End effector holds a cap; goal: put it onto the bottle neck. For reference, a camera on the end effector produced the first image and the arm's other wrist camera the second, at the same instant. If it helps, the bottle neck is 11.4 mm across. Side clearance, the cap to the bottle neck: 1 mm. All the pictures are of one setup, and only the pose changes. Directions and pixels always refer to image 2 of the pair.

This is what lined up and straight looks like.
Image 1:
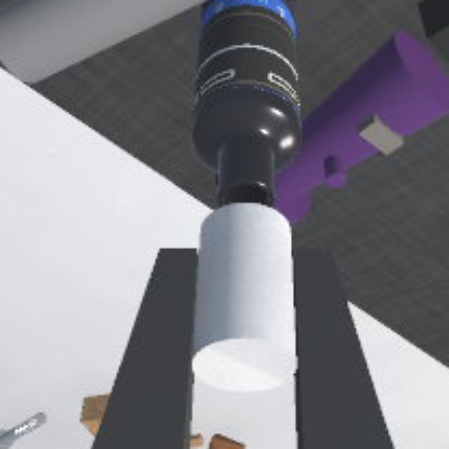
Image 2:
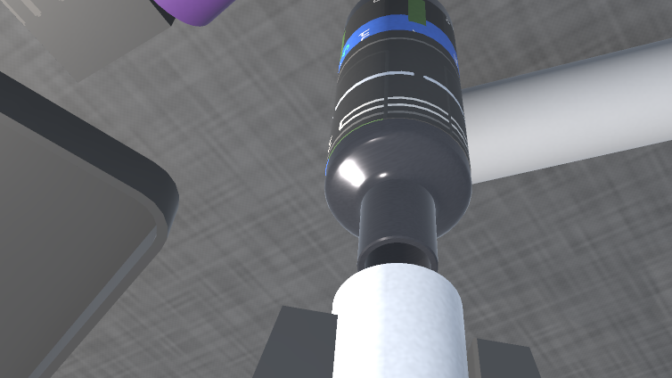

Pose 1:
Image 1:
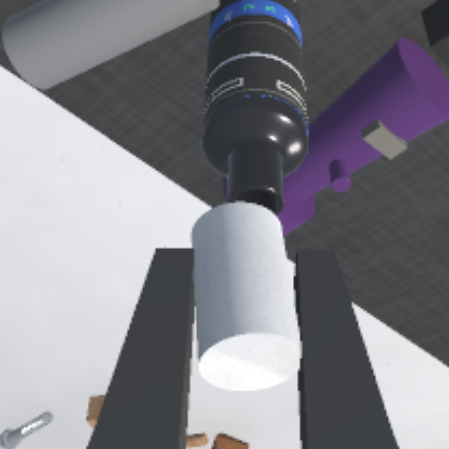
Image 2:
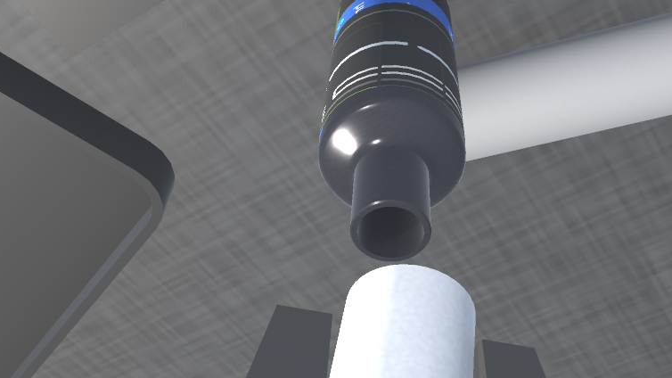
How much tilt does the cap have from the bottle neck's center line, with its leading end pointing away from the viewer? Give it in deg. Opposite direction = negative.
-1
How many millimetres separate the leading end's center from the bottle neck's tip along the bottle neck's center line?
10 mm

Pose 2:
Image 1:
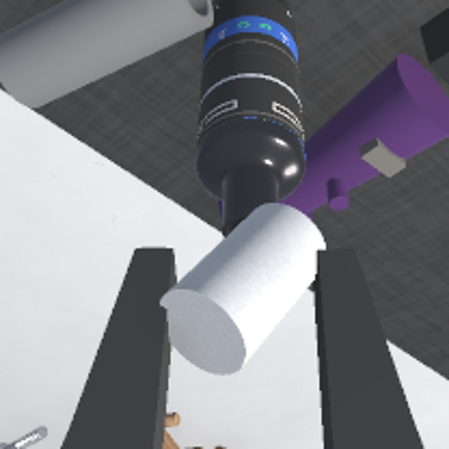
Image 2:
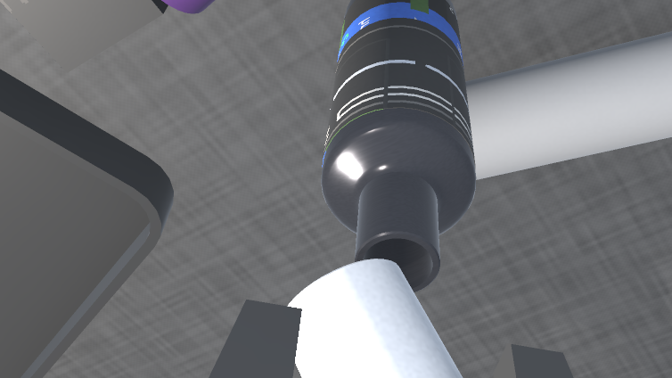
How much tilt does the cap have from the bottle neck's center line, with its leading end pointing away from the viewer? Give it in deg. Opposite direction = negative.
-19
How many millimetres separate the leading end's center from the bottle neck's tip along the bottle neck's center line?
5 mm

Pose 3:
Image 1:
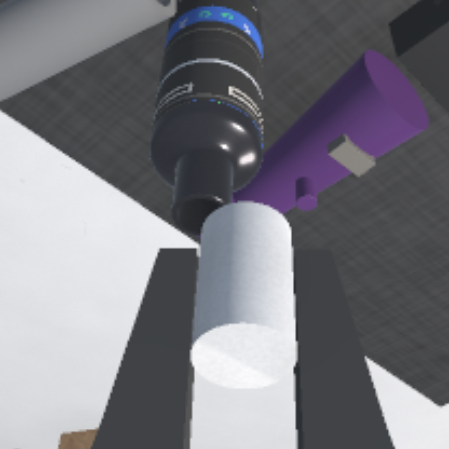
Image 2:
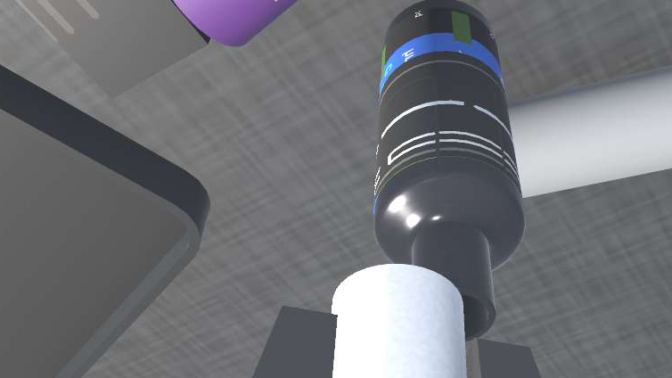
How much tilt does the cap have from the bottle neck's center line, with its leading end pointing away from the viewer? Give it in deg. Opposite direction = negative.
-3
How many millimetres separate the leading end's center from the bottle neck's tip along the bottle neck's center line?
2 mm
